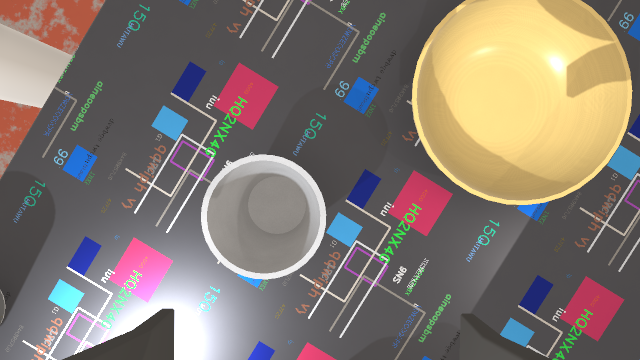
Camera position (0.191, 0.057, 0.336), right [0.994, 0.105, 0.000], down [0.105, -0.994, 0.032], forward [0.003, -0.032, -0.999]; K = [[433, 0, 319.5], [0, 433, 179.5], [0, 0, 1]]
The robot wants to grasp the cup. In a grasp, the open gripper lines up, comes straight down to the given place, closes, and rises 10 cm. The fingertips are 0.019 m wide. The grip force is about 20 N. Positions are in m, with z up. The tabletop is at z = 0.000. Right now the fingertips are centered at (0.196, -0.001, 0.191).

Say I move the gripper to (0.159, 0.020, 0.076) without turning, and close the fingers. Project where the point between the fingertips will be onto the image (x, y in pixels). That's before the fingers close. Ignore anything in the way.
(261, 221)

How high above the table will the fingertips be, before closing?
0.076 m

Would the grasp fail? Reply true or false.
false

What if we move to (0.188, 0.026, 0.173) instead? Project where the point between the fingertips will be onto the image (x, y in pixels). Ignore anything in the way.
(304, 246)

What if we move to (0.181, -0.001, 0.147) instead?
(284, 295)

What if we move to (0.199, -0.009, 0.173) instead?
(323, 341)
